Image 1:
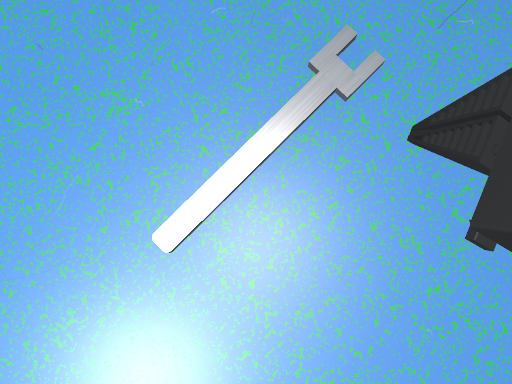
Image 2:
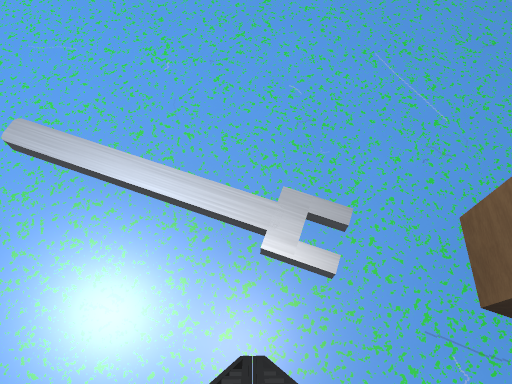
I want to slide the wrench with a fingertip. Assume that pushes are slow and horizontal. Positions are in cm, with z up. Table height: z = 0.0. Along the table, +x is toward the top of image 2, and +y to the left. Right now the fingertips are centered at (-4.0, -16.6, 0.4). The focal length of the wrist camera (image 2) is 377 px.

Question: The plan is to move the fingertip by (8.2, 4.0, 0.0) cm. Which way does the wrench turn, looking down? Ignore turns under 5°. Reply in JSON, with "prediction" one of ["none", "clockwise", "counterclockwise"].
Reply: {"prediction": "none"}
